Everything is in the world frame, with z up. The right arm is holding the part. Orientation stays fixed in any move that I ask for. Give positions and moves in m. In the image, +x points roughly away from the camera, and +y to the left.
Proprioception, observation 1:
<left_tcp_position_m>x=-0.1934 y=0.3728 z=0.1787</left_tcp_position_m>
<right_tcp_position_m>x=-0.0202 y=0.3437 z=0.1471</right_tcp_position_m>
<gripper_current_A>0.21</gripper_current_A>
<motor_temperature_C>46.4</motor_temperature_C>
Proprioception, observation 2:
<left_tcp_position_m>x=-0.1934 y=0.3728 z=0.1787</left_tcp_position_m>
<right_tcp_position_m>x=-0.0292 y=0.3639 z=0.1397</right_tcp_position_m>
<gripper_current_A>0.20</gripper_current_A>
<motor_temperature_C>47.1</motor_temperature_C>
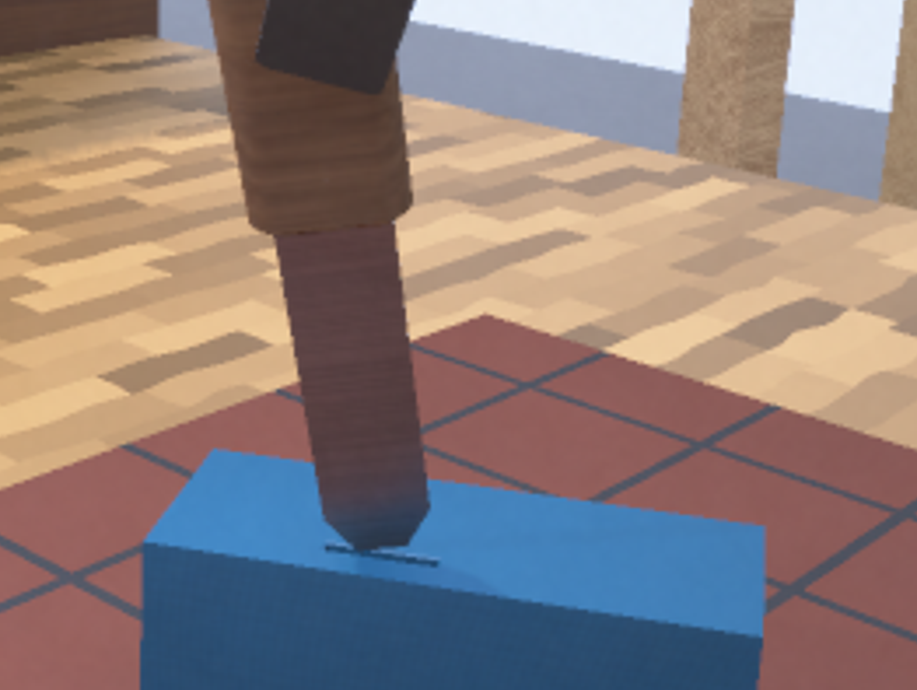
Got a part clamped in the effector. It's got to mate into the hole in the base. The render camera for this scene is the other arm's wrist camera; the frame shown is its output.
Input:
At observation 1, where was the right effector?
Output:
x=-0.0202 y=0.3437 z=0.1471

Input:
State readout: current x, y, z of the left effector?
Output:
x=-0.1934 y=0.3728 z=0.1787

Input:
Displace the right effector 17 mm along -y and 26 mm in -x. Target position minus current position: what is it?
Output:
x=-0.0260 y=-0.0170 z=0.0000
